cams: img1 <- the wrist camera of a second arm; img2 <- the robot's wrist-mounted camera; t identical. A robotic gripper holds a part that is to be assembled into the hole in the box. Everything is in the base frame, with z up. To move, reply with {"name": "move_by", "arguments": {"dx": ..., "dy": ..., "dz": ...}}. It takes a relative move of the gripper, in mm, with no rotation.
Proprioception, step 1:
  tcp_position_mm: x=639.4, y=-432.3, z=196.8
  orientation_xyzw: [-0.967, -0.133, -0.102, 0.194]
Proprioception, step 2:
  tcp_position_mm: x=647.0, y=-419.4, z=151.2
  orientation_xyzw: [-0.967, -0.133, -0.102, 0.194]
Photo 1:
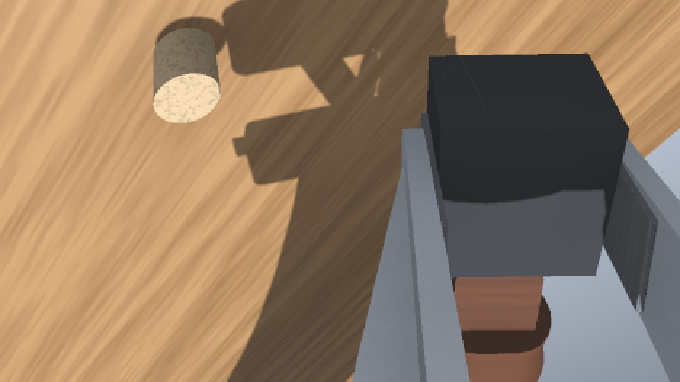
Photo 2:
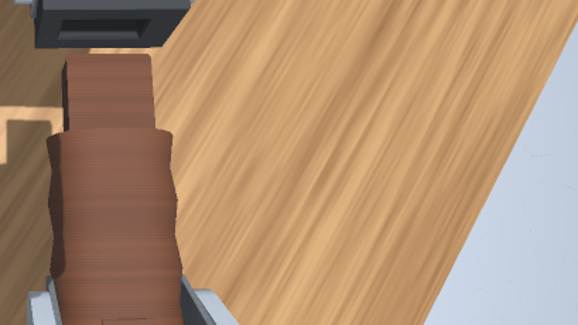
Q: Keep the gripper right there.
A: {"name": "move_by", "arguments": {"dx": 0.0, "dy": 0.0, "dz": 0.0}}
